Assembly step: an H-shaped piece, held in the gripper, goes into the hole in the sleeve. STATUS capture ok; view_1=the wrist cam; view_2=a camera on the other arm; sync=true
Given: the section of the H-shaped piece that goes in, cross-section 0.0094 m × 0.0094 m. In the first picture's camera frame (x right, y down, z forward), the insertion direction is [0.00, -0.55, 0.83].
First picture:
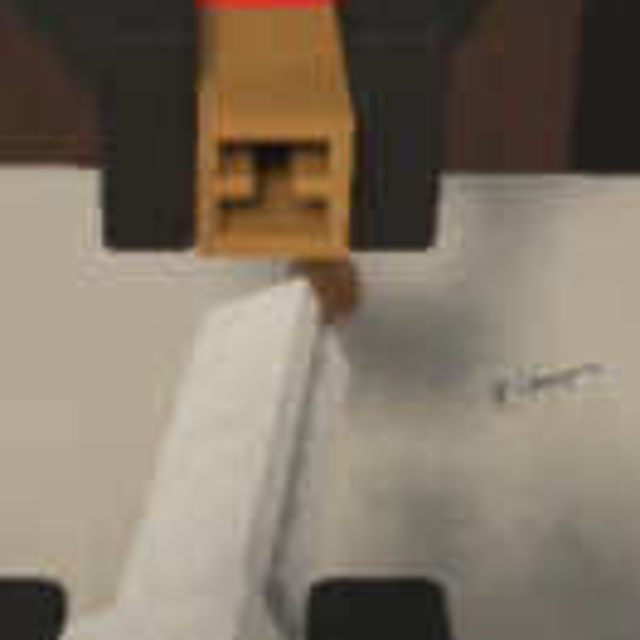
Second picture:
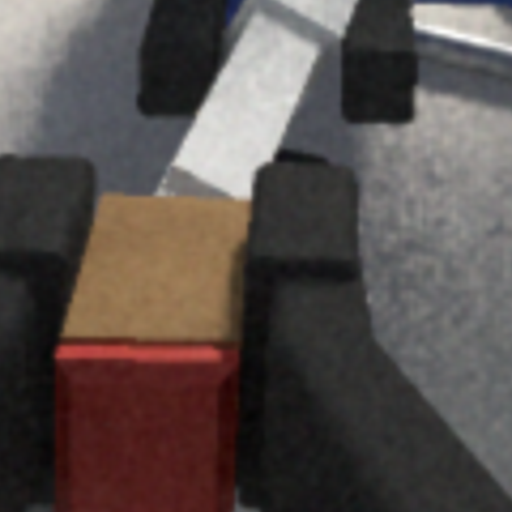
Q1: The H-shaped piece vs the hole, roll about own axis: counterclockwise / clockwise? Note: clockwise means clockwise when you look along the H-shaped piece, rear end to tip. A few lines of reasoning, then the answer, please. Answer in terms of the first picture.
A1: Across its tip, its midline runs from (229, 353) to (327, 320)
Matched to the hole, that would run from (224, 332) to (332, 341)
So it's rolled about 26° counterclockwise
Answer: counterclockwise
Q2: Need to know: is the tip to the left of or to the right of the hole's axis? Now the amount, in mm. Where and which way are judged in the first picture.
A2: left, 0.6 mm
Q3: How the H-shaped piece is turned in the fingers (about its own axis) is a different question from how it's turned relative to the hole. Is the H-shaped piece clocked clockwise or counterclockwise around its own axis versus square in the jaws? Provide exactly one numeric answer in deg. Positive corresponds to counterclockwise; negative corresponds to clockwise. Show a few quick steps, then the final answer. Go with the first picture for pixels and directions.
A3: Across its tip, its midline runs from (229, 353) to (327, 320)
Square in the fingers, that would run from (224, 332) to (332, 341)
So it's rolled about 26° counterclockwise
Answer: 26
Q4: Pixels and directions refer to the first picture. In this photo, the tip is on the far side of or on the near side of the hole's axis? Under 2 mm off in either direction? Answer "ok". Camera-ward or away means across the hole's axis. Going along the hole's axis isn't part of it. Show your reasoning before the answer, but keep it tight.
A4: The first picture: tip at (278, 337), hole at (273, 190)
The second picture: tip at (192, 220), hole at (176, 266)
Let g be the gap along the axis, d the offset away from the first picture's camera, and s the offset to the right in the first picture
s ≈ -0.6 mm
In the first picture it looks 12.7 mm out along the axis: 0.47 g + 0.88 d = 12.7
In the second picture it looks 4.9 mm out along the axis: 0.45 g - 0.89 d - 0.04 s = 4.9
Solving: g = 19.2 mm, d = 4.2 mm
Answer: far side
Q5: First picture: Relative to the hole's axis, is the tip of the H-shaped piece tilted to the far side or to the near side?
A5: far side
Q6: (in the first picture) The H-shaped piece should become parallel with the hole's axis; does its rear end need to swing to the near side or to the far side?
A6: far side
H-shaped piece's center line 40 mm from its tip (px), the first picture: (211, 621)
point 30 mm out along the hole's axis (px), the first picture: (288, 366)
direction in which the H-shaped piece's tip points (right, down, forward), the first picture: [0.16, -0.50, 0.85]
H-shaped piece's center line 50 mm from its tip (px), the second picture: (280, 39)
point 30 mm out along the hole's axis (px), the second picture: (198, 142)
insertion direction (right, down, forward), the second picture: [0.05, 0.23, -0.97]
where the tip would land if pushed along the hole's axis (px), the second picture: (177, 306)
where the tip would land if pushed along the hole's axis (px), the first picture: (270, 229)
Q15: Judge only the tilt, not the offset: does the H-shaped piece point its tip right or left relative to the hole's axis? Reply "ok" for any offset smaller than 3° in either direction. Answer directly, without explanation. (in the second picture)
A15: left
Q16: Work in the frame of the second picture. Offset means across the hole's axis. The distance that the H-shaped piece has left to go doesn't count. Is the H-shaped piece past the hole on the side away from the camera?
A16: Yes
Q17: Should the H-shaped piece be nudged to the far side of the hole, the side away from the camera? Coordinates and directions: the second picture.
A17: No
